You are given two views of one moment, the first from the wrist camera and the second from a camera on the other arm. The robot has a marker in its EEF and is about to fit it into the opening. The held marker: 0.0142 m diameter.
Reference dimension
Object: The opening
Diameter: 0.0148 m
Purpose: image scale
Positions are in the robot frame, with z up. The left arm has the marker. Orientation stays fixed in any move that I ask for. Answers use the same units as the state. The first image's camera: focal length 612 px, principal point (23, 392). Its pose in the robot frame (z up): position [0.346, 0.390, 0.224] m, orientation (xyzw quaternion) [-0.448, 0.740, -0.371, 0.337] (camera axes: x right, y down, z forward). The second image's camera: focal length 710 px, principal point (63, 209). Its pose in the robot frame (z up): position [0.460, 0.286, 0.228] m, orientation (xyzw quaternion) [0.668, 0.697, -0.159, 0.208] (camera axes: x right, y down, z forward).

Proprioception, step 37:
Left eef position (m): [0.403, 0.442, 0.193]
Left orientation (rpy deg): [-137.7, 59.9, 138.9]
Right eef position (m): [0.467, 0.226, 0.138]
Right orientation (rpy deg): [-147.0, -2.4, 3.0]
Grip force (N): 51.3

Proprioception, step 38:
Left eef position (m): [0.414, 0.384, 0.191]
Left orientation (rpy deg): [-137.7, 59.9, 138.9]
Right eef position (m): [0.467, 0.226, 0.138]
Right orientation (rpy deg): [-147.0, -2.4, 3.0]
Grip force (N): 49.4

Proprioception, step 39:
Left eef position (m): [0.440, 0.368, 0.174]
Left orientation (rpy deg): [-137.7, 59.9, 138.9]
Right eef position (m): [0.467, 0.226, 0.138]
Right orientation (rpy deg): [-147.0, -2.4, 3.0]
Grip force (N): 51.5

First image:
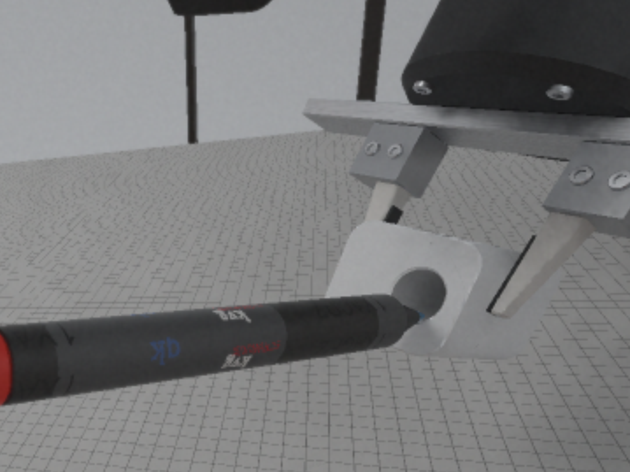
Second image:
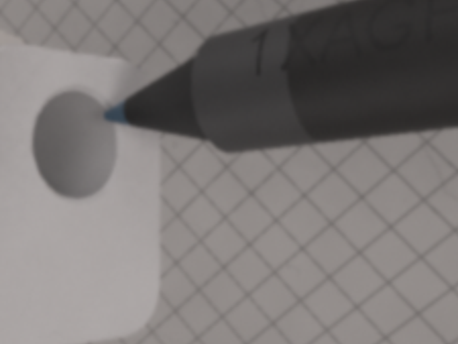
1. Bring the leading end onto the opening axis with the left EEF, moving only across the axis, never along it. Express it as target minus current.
[0.004, -0.002, 0.004]

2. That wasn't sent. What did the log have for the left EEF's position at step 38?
[0.414, 0.384, 0.191]

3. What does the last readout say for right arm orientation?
[-147.0, -2.4, 3.0]
